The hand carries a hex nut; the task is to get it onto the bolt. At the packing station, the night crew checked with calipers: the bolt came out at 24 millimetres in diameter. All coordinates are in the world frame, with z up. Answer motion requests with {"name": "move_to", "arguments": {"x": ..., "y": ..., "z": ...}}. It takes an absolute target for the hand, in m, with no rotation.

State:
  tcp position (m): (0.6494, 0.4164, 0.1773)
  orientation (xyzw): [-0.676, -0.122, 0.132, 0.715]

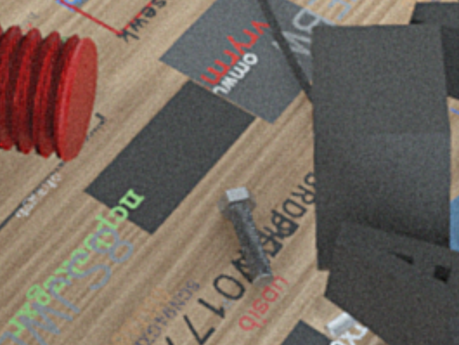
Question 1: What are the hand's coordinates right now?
(0.6494, 0.4164, 0.1773)
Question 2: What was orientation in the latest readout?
[-0.676, -0.122, 0.132, 0.715]
